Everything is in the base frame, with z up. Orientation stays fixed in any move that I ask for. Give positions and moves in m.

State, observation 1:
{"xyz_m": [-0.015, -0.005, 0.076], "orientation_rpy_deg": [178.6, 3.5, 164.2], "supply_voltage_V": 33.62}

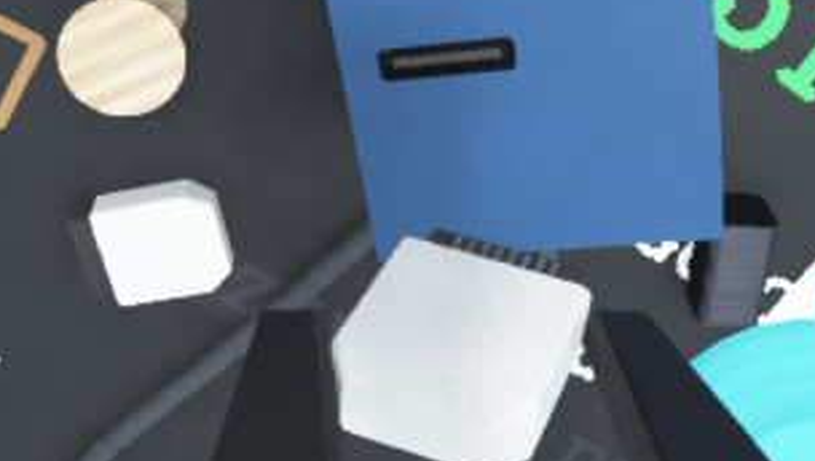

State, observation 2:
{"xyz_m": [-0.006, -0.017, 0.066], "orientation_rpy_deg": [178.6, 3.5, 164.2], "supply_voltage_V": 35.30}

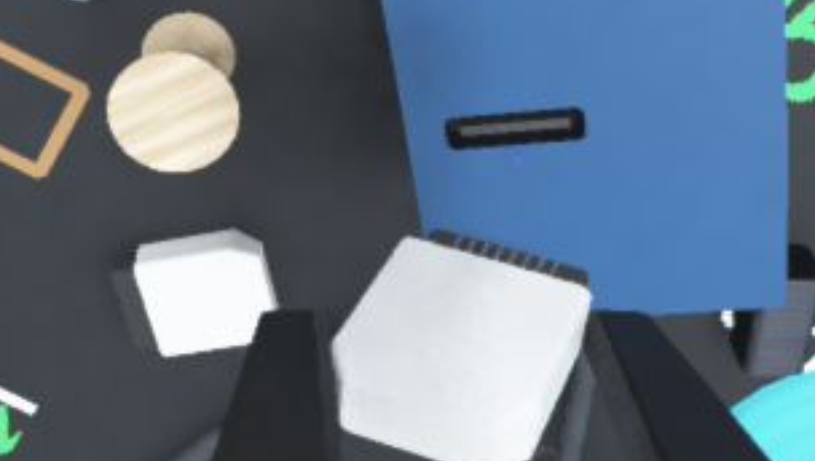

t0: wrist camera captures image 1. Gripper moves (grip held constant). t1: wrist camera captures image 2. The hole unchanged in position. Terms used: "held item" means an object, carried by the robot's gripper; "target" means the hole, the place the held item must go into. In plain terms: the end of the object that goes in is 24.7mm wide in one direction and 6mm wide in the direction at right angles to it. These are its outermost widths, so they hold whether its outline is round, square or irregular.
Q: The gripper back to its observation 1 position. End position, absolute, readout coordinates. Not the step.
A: [-0.015, -0.005, 0.076]
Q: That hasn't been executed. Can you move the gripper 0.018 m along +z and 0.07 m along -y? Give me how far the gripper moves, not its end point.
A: [0.000, -0.070, 0.018]
